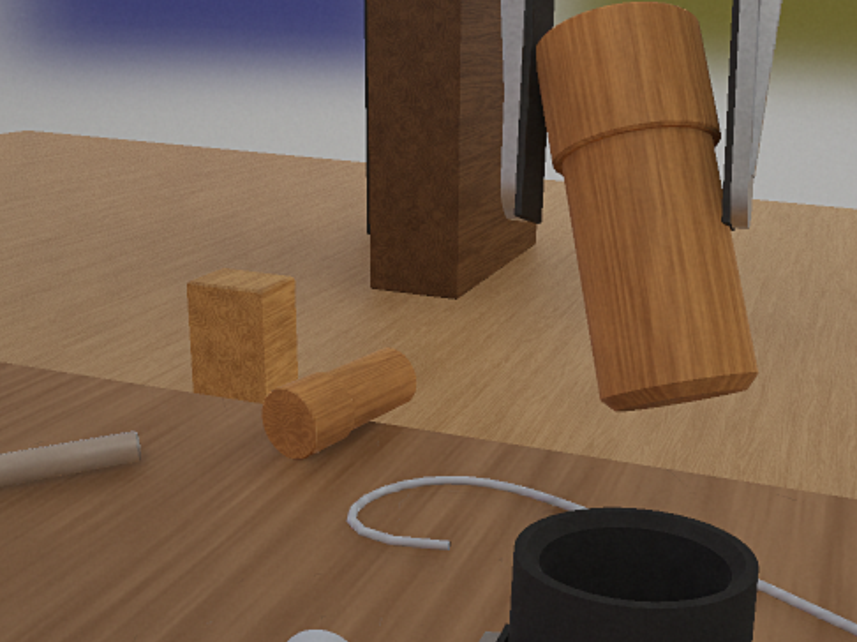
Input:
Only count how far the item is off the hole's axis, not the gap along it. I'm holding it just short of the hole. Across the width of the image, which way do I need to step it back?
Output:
To the left.
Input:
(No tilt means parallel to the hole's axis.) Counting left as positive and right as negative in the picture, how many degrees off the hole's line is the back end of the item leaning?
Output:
15°
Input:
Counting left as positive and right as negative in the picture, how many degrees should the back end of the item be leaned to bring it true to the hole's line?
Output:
-15°
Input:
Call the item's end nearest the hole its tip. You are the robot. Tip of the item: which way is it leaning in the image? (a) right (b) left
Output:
a
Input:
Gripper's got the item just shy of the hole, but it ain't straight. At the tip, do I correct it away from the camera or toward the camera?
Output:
Away
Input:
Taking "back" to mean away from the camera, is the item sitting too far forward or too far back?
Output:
too far forward
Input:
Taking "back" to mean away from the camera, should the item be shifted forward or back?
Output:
back
